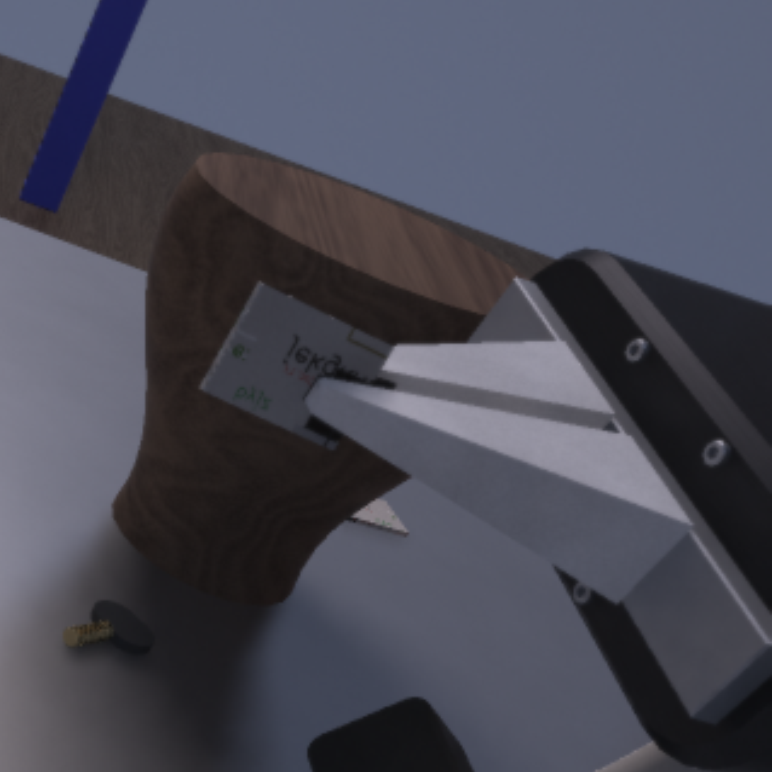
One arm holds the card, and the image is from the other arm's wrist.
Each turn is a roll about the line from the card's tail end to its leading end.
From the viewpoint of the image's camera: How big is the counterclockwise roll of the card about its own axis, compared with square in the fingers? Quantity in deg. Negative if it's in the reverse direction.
21.9
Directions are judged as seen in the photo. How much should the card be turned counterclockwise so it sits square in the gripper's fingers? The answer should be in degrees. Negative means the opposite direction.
-21.9
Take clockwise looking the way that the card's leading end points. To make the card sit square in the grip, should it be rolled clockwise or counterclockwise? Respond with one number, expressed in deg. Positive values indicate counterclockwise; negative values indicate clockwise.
21.9
